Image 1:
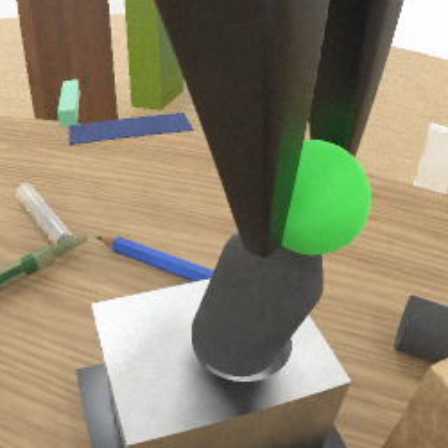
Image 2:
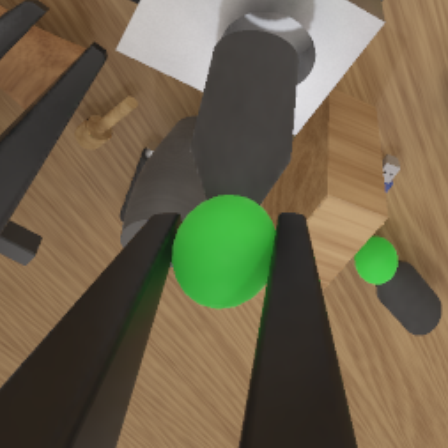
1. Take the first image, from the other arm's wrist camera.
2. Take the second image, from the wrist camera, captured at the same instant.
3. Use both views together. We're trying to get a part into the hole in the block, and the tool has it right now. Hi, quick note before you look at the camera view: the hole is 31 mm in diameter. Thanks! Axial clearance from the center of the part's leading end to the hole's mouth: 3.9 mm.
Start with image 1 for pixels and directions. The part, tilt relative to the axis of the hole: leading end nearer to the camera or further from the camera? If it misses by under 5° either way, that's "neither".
Further
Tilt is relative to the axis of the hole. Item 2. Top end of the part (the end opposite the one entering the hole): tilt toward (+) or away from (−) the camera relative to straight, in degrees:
9°
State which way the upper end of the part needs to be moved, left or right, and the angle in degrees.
Left, 14 degrees
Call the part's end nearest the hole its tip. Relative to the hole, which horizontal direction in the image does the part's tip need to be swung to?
Right
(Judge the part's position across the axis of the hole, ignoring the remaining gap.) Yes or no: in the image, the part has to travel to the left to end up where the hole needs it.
No
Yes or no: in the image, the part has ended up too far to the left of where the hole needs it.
Yes
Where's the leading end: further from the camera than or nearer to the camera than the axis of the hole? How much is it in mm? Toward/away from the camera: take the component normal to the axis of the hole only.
2.1 mm nearer
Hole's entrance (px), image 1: (242, 340)
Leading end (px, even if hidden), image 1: (234, 336)
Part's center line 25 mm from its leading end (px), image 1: (262, 288)
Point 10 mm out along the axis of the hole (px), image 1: (245, 318)
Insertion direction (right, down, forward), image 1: [0.03, 0.72, 0.69]
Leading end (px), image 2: (256, 57)
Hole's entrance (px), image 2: (267, 53)
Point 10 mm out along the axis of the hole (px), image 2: (263, 71)
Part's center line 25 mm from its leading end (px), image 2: (245, 126)
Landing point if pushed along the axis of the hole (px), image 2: (258, 51)
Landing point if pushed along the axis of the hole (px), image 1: (233, 345)
